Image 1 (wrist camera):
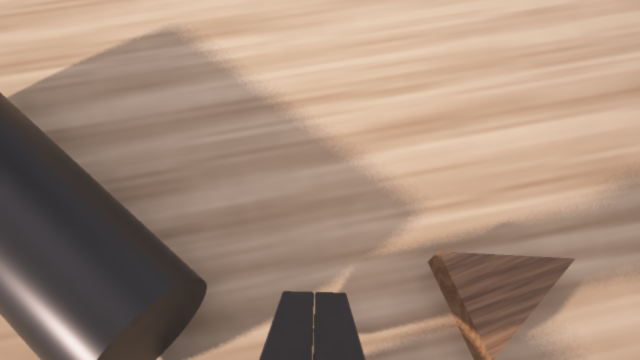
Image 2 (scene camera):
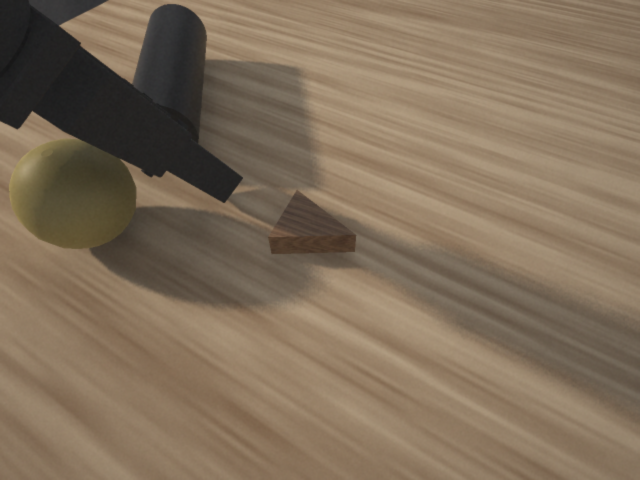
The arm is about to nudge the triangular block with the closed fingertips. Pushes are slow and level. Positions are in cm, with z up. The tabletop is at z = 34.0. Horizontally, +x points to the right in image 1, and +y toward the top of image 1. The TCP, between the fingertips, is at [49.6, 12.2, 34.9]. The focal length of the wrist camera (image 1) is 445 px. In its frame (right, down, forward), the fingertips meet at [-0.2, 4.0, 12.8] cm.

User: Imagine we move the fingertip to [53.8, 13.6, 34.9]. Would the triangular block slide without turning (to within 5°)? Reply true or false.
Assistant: false
